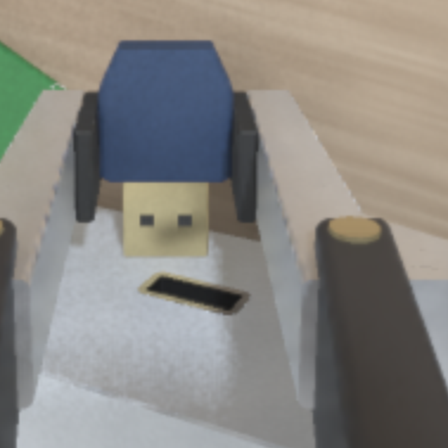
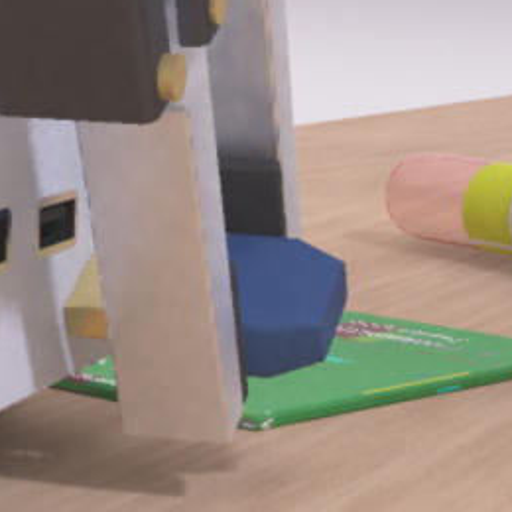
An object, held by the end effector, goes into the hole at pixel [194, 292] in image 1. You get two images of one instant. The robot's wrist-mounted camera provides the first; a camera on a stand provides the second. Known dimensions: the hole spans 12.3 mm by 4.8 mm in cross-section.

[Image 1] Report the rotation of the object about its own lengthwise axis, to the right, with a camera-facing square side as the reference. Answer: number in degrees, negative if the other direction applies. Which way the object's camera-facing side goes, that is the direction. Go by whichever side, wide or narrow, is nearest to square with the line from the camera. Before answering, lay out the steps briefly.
Across its tip, its midline runs from [124, 250] to [207, 250]
Square to the camera, that would run from [124, 250] to [207, 250]
So it's rolled about 0°
Final answer: 0
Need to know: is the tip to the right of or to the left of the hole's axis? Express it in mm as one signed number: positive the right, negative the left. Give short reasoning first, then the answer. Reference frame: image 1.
Tip at [165, 250], hole at [194, 292]
Gap along the axis ≈ 0.2 mm
Pushed straight in, it lands at [165, 251]
Its miss has a component of 28.2 px to the left
Scale that way ≈ 7.23 px/mm
Offset = 28.2 / 7.23 = 3.9 mm
Final answer: -3.9
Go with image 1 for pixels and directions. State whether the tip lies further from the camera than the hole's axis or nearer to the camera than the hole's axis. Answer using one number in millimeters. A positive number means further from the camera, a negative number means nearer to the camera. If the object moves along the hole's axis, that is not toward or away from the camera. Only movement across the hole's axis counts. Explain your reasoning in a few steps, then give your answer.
Image 1: tip at [165, 250], hole at [194, 292]
Image 2: tip at [80, 292], hole at [57, 223]
Let g be the gap along the axis, d the offset away from image 1's camera, and s the offset to the right in image 1
s ≈ -3.9 mm
In image 1 it looks 5.8 mm out along the axis: 0.88 g + 0.47 d + 0.01 s = 5.8
In image 2 it looks 7.8 mm across the axis (down is positive): 0.83 d + 0.55 s = 7.8
Solving: g = 0.2 mm, d = 12.0 mm
Final answer: 12.0
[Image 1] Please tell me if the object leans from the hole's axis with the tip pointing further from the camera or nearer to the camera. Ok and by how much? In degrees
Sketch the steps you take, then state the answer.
Tip at [165, 250]
30 mm back along its center line: [165, 49]
If it were straight, that would be at [166, 49]
The difference has a component of 0.0 px nearer to the camera
At about 1.74 px/mm, that's 0.0 / 1.74 = 0.0 mm
Its tail end leans asin(0.0 / 30) = 0° that way
Final answer: 0 degrees
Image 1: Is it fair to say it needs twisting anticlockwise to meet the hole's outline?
No
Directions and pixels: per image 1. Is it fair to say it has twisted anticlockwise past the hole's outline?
Yes
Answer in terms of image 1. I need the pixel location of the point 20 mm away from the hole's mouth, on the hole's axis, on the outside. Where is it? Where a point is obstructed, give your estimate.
[195, 149]
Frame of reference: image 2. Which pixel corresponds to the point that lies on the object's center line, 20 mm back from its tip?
[245, 304]
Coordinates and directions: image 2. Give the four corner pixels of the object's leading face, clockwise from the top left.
[93, 247], [98, 278], [67, 337], [62, 305]
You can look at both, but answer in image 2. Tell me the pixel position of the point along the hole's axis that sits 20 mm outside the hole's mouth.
[226, 235]
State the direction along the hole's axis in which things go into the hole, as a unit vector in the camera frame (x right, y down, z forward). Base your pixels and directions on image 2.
[-0.98, -0.05, 0.20]
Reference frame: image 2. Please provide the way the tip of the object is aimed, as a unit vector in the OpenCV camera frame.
[-0.98, -0.05, 0.20]
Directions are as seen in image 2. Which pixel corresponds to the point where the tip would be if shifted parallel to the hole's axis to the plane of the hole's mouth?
[79, 291]
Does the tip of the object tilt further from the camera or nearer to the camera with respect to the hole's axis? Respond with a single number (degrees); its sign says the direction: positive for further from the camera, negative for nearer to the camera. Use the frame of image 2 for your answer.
0
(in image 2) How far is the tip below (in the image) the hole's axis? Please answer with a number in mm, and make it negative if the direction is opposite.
7.7
